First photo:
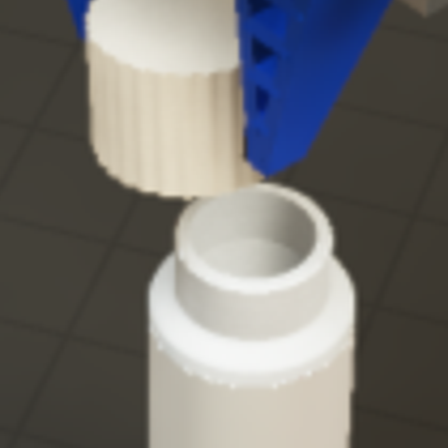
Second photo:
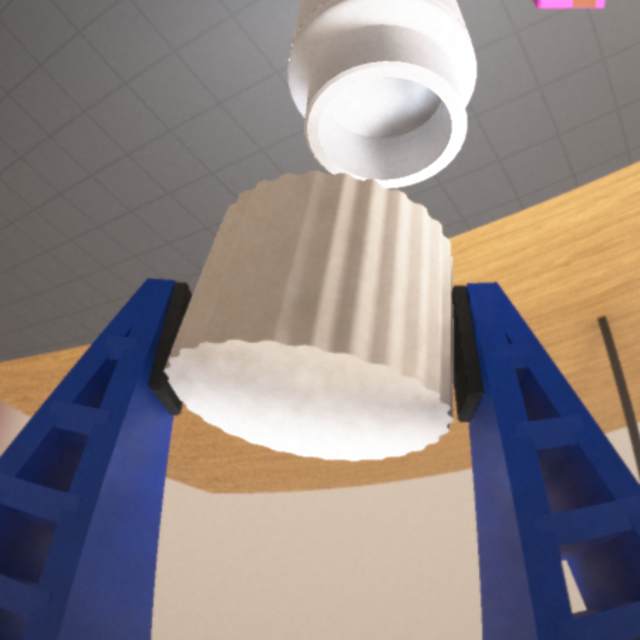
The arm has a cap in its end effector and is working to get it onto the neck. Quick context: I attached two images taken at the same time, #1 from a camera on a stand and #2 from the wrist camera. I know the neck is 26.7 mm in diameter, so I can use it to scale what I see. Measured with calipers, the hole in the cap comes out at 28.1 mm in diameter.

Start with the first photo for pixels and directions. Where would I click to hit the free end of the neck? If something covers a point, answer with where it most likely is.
(253, 234)
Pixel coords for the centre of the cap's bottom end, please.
(193, 138)
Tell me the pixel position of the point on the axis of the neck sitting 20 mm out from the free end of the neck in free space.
(255, 147)
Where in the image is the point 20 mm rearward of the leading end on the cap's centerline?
(190, 37)
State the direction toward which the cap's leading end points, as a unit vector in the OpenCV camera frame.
[0.04, 0.81, 0.58]
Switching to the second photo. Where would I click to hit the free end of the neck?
(385, 132)
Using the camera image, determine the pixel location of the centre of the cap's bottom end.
(334, 259)
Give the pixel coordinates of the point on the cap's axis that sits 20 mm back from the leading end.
(310, 383)
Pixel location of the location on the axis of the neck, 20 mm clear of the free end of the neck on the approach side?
(391, 227)
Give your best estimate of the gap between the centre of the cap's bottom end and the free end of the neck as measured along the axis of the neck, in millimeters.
21 mm
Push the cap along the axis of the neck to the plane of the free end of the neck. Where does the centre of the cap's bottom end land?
(337, 162)
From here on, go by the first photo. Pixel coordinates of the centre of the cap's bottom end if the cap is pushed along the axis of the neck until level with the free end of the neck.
(192, 227)
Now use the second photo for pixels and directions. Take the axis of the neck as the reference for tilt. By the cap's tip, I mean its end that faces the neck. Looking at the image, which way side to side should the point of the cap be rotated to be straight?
Left
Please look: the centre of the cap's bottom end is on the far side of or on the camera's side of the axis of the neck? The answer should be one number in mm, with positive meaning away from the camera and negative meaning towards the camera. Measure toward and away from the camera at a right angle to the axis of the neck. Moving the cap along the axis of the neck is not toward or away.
6
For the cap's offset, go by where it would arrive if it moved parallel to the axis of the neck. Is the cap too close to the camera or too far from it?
Too far
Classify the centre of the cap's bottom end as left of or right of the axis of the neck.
Left
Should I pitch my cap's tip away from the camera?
No.
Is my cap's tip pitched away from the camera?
Yes.
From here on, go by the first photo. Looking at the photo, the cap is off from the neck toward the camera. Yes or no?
No
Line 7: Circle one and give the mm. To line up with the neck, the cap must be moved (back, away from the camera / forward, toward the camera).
Forward, toward the camera, 1 mm
